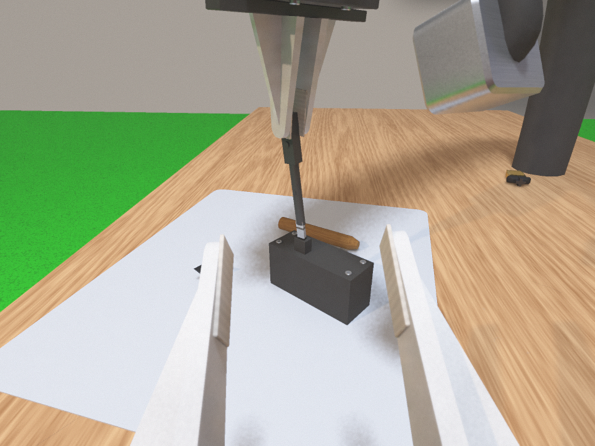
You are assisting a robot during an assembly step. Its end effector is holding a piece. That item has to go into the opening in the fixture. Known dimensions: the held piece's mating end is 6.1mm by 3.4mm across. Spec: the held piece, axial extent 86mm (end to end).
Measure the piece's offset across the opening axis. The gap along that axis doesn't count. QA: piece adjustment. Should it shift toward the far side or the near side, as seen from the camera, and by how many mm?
Far side, 2.3 mm
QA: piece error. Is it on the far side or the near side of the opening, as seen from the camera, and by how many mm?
Near side, 2.3 mm
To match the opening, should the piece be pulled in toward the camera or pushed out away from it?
Pushed out
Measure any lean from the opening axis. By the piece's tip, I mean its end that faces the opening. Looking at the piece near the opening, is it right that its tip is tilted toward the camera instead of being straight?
No
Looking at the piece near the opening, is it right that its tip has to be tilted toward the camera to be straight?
Yes
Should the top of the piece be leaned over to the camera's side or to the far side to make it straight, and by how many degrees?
To the far side, 2 degrees.
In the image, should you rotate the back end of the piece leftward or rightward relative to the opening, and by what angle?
Rightward, 6°
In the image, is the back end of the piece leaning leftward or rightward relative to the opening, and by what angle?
Leftward, 6°
